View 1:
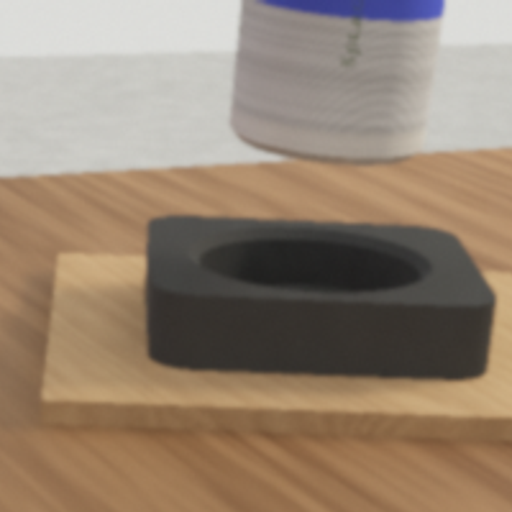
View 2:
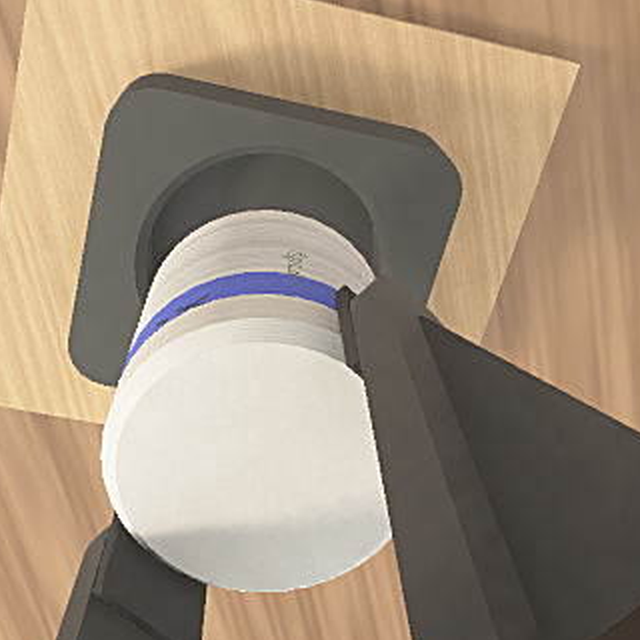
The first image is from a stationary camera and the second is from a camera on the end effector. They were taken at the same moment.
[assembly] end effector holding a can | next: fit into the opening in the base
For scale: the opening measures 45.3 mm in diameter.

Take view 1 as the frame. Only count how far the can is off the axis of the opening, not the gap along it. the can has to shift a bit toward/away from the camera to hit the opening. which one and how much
away, 1.8 mm

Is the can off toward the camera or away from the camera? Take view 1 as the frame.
toward the camera

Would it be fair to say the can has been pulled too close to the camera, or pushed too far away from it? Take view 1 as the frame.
pulled

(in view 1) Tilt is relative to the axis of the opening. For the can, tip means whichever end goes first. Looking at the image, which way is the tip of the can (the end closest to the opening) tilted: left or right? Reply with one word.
left

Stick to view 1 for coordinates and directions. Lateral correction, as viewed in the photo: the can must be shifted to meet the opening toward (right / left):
Left

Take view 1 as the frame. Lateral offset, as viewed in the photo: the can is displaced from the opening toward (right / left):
Right
